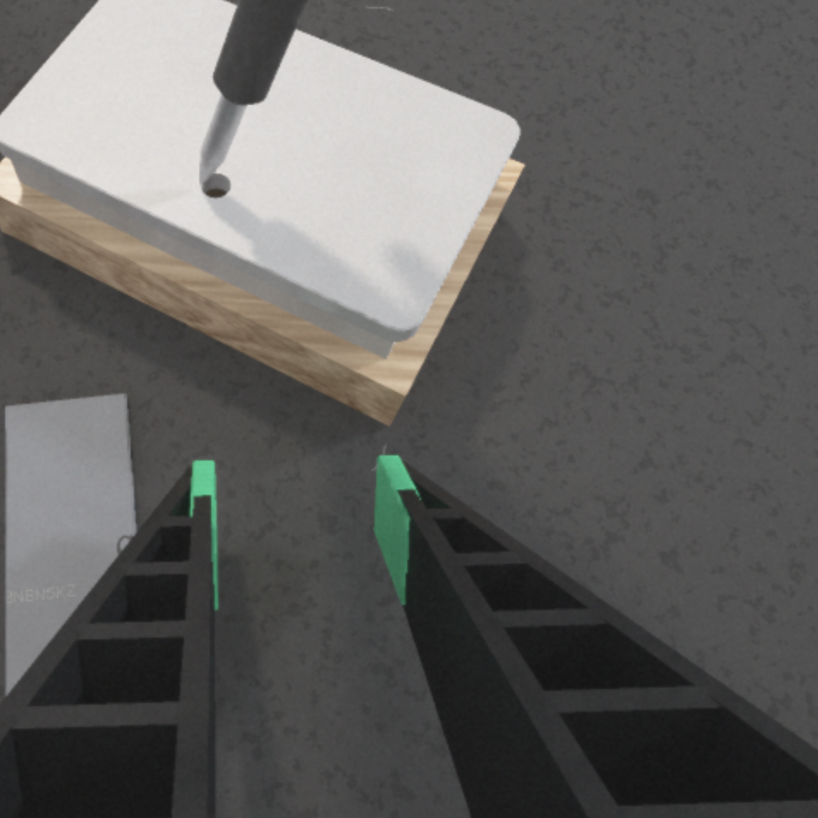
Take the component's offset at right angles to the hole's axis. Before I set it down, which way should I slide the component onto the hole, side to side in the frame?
Right
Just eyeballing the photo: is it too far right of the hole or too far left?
It's too far left.
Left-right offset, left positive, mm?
3 mm
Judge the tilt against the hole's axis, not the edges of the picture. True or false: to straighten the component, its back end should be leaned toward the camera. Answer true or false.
true
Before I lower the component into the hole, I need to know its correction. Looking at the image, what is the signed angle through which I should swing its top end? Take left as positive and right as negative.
18.8°
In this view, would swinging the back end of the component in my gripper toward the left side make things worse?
No
